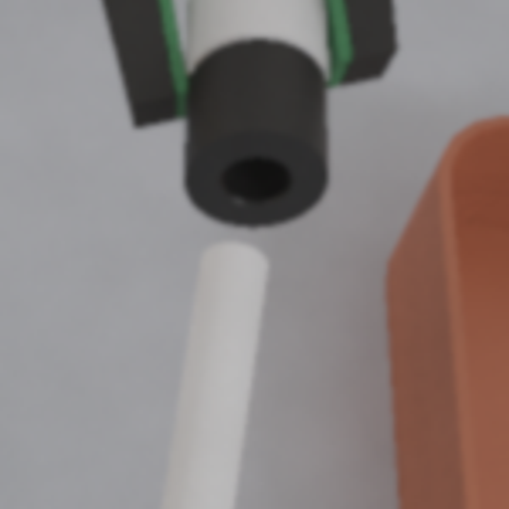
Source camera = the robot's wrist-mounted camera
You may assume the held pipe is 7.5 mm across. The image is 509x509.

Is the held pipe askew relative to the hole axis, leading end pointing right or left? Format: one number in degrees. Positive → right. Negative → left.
7
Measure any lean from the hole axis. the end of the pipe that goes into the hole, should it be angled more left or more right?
left
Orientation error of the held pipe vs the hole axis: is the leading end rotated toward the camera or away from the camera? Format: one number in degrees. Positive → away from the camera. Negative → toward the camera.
-1
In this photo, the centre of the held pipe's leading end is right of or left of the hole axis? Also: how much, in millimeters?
2.4 mm left
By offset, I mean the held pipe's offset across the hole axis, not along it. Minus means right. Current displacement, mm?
2.4 mm
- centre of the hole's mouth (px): (256, 181)
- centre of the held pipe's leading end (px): (234, 263)
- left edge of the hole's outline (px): (222, 182)
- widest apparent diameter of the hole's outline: 68 px
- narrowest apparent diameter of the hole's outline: 45 px
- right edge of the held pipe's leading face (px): (267, 266)
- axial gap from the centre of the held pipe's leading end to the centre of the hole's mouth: 11.2 mm
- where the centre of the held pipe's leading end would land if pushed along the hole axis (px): (234, 181)
